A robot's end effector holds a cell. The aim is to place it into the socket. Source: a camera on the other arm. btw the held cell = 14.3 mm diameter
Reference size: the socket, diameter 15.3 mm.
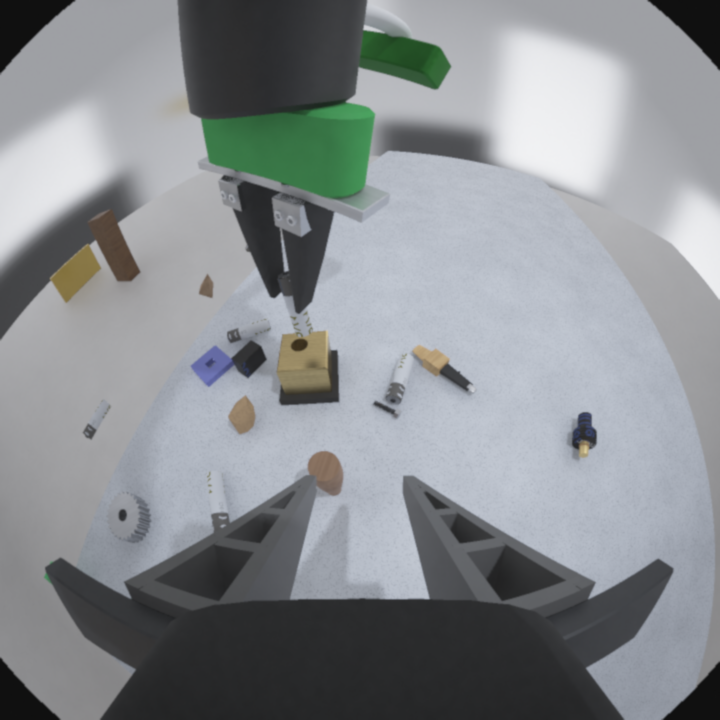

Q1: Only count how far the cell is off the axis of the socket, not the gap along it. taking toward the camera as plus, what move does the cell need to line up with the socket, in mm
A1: -9 mm

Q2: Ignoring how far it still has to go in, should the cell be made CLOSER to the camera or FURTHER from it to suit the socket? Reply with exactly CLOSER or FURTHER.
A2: FURTHER

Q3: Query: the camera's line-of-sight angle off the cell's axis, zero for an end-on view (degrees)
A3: 60

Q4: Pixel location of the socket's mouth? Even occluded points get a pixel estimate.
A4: (299, 344)

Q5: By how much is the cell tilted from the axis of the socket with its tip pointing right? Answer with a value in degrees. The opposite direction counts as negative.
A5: 4

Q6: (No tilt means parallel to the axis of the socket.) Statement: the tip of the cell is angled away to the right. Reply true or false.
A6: true

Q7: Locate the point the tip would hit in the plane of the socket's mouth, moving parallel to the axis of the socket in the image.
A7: (309, 350)

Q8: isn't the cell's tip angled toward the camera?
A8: yes

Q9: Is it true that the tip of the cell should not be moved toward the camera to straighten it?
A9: Yes

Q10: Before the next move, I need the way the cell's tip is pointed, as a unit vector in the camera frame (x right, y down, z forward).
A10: [0.16, 0.75, 0.64]

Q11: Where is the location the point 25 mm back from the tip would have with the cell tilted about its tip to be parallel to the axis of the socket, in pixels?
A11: (298, 307)

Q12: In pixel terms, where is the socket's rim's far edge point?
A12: (297, 338)

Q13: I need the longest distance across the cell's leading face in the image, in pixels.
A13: 18

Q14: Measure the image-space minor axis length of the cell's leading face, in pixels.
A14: 9

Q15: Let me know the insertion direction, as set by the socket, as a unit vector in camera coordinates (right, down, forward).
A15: [0.03, 0.62, 0.78]

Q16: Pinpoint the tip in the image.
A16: (304, 332)

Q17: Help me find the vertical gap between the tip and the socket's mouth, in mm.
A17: 22

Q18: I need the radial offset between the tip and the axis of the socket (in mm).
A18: 12
